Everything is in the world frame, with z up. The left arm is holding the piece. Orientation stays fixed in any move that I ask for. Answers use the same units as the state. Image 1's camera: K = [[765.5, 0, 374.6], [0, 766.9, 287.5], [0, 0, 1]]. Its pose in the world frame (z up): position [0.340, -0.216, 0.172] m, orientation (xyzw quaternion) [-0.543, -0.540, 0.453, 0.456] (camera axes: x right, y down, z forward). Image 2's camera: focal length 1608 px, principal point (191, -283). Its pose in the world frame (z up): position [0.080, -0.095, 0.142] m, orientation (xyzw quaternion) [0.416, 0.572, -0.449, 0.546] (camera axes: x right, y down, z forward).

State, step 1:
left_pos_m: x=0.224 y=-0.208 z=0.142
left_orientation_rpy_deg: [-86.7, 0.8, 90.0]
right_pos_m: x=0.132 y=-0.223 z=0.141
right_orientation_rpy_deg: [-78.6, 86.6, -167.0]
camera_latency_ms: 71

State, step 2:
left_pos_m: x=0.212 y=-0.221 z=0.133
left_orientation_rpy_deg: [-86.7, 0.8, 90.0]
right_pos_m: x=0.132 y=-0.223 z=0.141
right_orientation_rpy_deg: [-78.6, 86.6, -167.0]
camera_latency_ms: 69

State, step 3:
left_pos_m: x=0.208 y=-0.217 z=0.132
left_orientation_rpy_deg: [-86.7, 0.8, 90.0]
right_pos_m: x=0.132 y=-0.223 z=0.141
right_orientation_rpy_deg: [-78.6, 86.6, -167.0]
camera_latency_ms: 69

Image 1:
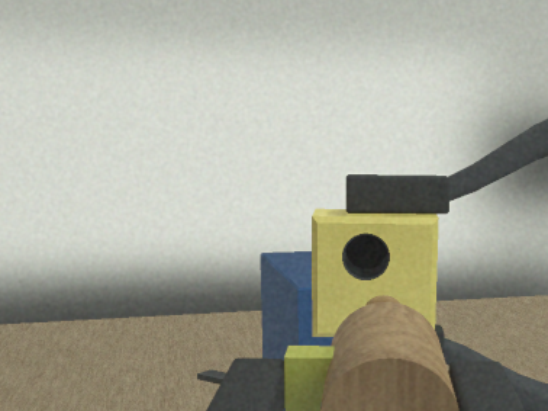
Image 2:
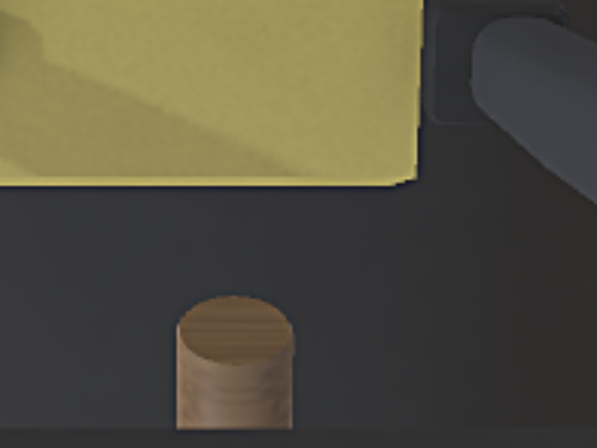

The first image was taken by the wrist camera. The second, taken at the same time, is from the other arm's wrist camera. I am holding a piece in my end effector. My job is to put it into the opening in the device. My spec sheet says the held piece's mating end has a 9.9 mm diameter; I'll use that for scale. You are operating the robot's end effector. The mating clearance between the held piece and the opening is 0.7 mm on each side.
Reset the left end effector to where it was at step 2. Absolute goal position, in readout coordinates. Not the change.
x=0.212 y=-0.221 z=0.133
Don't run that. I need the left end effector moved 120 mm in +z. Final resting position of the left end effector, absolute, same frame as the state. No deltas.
x=0.208 y=-0.217 z=0.252
